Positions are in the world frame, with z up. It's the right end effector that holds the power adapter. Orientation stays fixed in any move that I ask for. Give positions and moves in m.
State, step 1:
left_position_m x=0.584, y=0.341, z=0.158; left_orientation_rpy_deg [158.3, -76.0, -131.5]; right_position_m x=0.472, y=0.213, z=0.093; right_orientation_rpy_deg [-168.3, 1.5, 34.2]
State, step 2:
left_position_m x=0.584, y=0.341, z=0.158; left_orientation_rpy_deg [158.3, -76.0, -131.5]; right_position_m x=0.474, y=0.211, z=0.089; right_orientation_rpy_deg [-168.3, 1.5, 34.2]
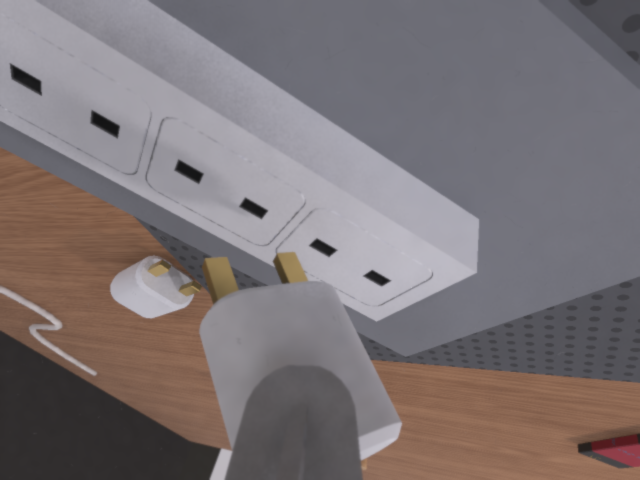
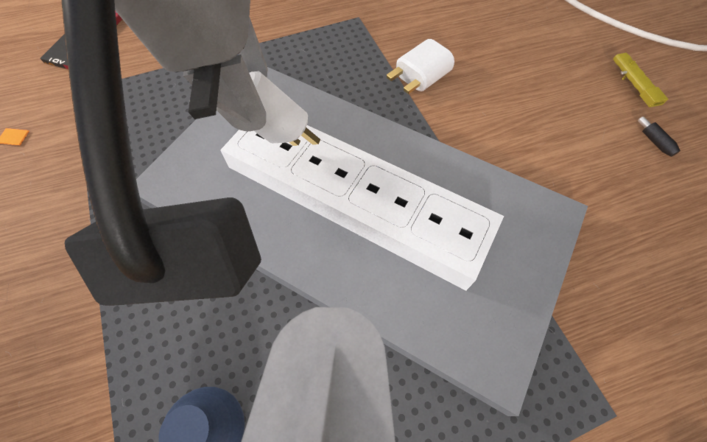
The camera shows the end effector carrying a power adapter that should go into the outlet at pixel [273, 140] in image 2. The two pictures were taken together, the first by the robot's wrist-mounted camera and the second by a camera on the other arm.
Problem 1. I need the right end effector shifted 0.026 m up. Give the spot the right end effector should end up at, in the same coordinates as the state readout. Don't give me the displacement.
x=0.474, y=0.211, z=0.115
